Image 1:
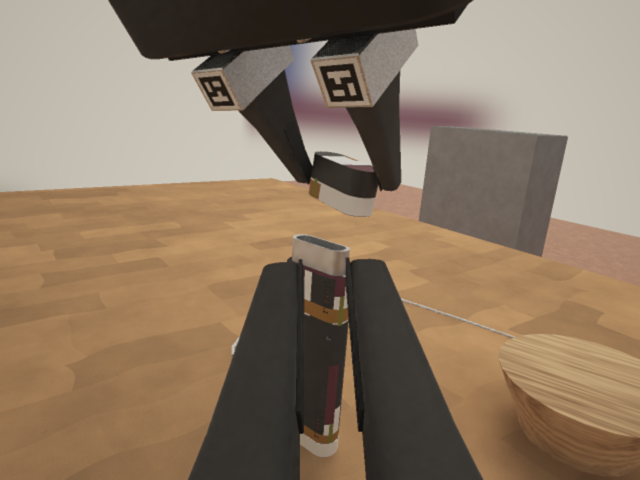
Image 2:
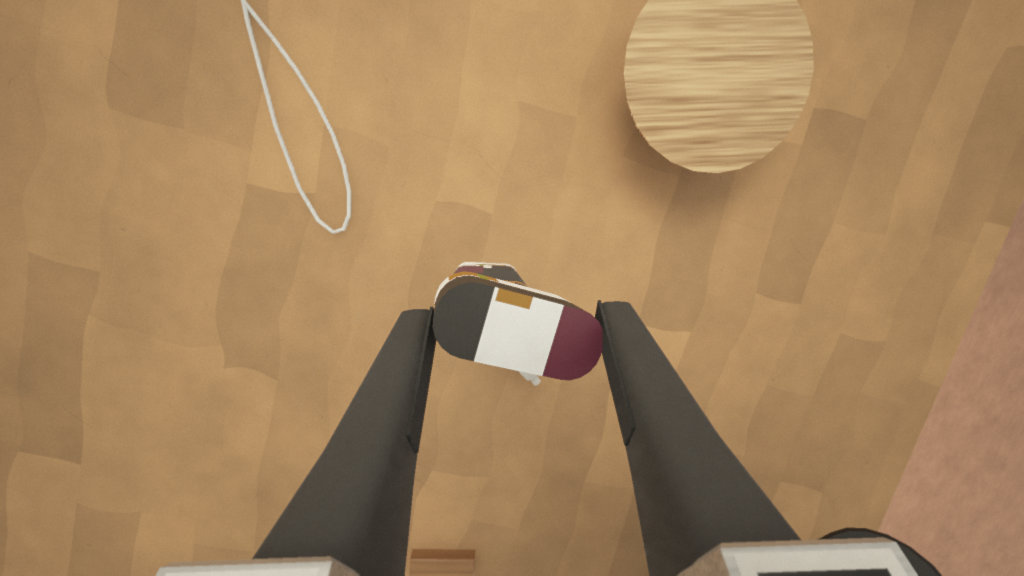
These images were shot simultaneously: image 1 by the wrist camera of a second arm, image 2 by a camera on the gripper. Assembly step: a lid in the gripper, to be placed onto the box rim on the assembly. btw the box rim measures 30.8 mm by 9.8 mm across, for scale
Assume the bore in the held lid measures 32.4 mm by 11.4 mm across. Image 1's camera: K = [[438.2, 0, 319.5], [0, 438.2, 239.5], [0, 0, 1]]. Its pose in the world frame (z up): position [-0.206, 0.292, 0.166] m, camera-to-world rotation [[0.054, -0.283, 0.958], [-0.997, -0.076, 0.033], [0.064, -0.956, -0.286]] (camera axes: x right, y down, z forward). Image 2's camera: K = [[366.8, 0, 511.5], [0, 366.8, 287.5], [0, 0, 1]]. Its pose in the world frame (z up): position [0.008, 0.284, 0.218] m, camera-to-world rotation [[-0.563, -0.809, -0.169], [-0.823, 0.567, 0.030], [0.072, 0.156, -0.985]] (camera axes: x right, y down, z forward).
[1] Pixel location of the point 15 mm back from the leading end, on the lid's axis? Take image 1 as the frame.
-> (344, 170)

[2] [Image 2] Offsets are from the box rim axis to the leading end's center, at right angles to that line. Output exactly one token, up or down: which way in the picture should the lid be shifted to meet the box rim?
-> down

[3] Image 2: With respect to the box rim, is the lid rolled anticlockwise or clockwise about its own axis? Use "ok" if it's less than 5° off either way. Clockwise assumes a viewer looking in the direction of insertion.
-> clockwise

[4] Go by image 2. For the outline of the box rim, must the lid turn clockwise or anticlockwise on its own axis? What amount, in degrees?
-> anticlockwise, 13°

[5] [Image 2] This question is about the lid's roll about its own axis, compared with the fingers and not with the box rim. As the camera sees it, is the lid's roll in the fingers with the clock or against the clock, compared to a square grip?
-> with the clock

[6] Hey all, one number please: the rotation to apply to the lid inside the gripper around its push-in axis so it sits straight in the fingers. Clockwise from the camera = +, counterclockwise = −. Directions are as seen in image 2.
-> -19°

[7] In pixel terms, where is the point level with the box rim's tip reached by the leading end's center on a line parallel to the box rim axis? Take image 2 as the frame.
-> (502, 299)

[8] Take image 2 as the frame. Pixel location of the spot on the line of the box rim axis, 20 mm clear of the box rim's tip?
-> (488, 336)

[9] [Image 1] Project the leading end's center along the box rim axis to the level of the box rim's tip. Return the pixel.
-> (336, 242)

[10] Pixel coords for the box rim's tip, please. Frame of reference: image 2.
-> (487, 317)

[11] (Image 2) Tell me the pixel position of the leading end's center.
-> (506, 312)

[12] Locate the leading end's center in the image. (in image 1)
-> (339, 203)

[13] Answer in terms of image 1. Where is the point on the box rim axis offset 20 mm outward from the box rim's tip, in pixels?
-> (323, 199)

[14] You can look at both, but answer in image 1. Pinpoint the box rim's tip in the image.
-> (320, 242)

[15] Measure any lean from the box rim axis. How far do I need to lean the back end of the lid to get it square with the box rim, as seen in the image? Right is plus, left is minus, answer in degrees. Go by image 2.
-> -7°

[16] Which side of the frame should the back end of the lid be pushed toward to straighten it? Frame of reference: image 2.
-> Left

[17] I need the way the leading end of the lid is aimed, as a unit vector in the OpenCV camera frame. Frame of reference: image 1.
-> [-0.16, 0.92, 0.35]

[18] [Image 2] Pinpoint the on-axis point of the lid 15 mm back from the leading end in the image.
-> (518, 328)

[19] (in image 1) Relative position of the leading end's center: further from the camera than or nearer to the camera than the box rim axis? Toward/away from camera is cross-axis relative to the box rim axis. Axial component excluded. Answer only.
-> further
